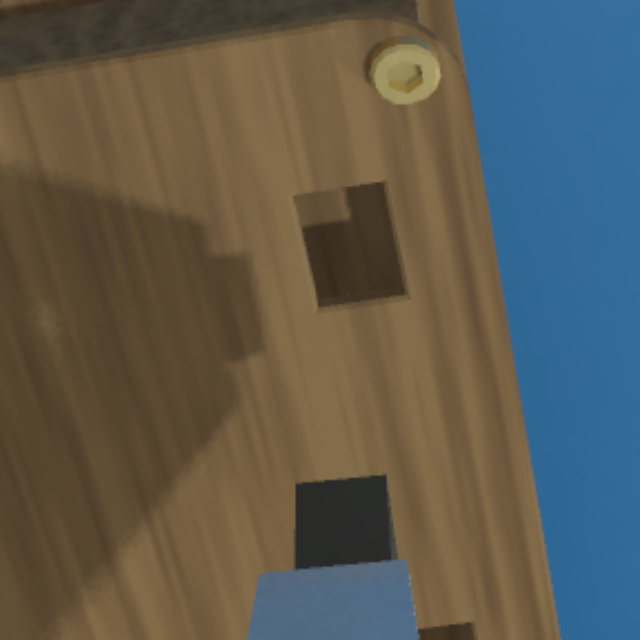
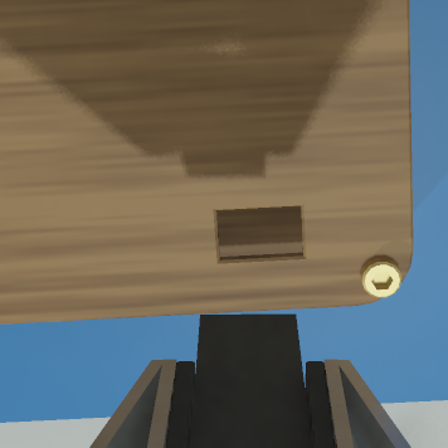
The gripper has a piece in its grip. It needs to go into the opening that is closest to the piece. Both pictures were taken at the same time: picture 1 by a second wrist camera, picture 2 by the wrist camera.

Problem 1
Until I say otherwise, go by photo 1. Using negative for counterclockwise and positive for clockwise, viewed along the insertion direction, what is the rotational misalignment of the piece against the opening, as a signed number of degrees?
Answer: +3°
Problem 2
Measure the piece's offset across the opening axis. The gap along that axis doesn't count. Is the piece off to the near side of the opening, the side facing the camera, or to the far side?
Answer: far
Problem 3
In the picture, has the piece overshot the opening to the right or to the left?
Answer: It has overshot to the left.
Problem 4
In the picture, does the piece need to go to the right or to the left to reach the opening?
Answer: It needs to go to the right.
